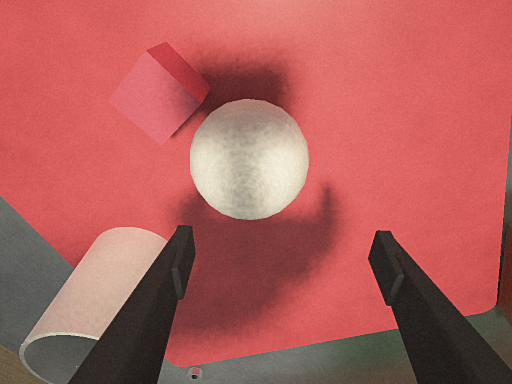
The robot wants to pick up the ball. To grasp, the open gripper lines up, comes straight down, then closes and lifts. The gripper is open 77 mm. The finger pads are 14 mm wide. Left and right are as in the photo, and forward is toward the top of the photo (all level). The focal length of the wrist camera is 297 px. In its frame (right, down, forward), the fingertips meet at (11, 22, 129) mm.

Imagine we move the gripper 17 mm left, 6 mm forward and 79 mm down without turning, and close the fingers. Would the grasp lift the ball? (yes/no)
yes
